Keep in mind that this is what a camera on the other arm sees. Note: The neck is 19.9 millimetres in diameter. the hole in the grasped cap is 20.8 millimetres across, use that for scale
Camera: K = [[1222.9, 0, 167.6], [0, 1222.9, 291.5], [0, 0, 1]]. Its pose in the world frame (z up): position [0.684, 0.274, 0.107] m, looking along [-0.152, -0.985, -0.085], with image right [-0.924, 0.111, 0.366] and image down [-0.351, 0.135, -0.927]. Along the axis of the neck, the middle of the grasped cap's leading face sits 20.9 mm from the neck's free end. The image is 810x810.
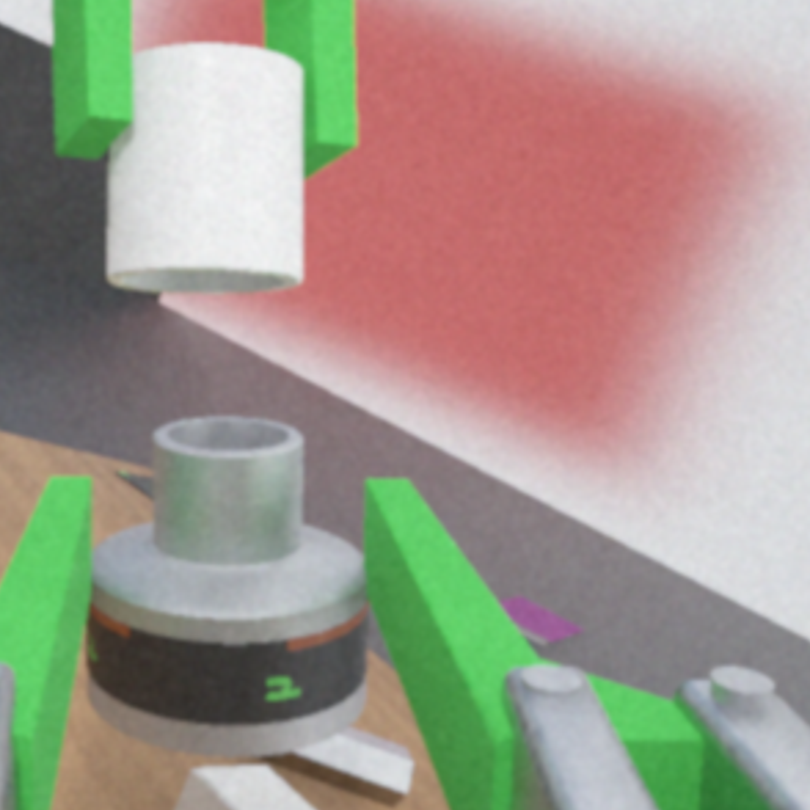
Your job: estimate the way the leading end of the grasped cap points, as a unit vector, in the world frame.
[-0.32, 0.25, -0.91]

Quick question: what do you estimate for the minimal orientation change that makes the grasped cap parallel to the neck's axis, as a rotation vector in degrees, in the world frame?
[-14, 2, 5]

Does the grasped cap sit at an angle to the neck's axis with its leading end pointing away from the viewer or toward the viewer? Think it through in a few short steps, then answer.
If it were straight, the grasped cap would be seen about 83° from end-on
It's seen about 98° from end-on
Its tail end leans 98 - 83 = 15° away from the viewer, so its leading end points toward the viewer
Answer: Toward

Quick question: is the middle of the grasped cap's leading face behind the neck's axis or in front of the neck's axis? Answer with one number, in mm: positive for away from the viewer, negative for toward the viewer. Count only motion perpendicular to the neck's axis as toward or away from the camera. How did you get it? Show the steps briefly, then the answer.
Leading end at (204, 282), neck at (228, 434)
Gap along the axis ≈ 20.9 mm
Pushed straight on, it lands at (203, 443)
Its miss has a component of 9.8 px toward the viewer
Scale that way ≈ 1.95 px/mm
Offset = 9.8 / 1.95 = 5.0 mm
Answer: -5.0

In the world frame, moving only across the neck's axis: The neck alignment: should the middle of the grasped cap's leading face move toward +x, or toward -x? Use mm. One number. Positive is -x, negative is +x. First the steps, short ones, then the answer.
Move to the right ≈ 3.3 mm, along [-0.92, 0.15, 0.36]
Move away from the viewer ≈ 5.0 mm, along [-0.14, -0.99, 0.06]
x: 3.3 × -0.92 + 5.0 × -0.14 = -3.7 mm
Answer: 3.7
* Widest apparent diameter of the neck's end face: 150 px
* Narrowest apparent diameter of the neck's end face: 37 px
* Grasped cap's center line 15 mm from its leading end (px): (205, 165)
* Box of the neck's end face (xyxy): [153, 416, 302, 454]
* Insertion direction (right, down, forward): [0.00, 0.99, 0.14]
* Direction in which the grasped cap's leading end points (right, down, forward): [-0.02, 0.99, -0.12]
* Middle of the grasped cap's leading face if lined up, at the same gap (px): (229, 277)
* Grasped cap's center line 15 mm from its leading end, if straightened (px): (205, 162)
